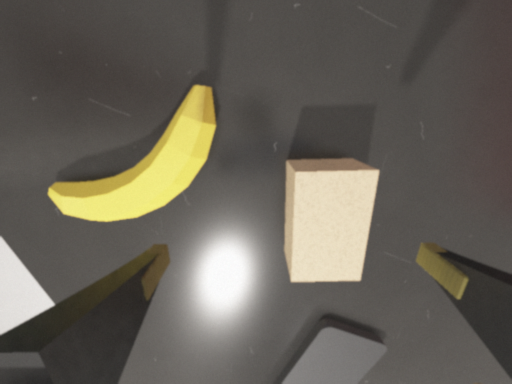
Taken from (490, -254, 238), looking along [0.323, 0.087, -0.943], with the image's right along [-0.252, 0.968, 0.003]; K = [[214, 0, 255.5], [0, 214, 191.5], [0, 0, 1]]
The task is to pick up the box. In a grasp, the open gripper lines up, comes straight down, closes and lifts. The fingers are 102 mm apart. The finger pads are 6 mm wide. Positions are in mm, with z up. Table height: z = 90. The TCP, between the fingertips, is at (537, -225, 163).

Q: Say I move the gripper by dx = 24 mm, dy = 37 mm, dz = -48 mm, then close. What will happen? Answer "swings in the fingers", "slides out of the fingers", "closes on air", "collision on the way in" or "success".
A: success

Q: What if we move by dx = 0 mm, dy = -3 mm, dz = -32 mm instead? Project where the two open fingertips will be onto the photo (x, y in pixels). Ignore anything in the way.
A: (185, 216) and (370, 215)

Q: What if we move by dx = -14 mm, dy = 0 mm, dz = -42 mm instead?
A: (200, 188) and (378, 187)
